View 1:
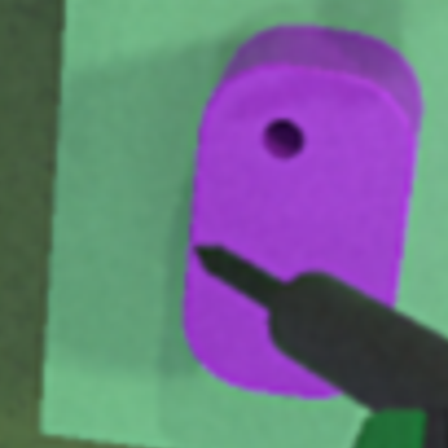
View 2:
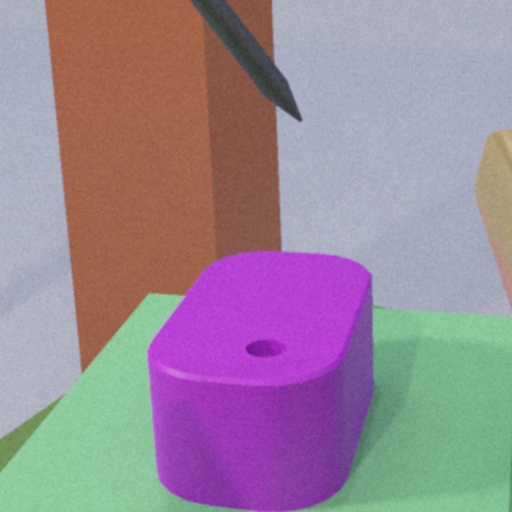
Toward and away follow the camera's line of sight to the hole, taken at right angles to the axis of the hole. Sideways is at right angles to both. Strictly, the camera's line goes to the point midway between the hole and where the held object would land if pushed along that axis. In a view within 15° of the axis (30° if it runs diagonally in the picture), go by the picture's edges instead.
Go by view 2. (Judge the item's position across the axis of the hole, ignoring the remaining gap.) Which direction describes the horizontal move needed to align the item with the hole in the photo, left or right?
Left

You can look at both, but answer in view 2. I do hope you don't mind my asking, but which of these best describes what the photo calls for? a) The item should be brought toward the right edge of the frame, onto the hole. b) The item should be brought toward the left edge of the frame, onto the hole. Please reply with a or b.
b

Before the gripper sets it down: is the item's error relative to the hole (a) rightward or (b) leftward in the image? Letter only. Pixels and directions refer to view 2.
a

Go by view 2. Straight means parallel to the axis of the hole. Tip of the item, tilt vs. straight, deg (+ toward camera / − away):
-3°

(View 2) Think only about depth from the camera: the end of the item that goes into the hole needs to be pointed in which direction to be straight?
Toward the camera

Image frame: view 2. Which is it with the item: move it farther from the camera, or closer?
Move it closer to the camera, 1 mm.

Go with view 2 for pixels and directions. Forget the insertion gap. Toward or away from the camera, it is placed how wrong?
Too far away from the camera

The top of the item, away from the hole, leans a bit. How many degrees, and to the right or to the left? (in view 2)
34° to the left
